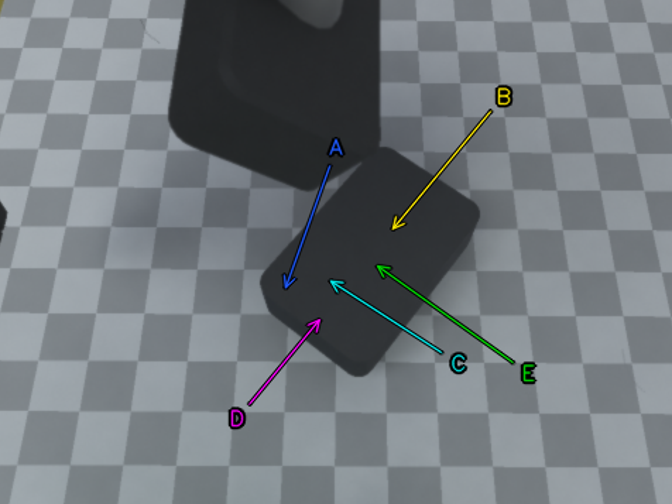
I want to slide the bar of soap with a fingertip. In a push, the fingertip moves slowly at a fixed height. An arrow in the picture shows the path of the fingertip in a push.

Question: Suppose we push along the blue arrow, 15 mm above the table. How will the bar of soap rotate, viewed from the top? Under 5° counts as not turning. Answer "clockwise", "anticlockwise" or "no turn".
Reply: anticlockwise

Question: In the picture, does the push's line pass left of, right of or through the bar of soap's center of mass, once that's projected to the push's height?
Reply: Left of it

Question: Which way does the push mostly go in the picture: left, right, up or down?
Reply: down

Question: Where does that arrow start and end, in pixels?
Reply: From [329, 165] to [285, 287]
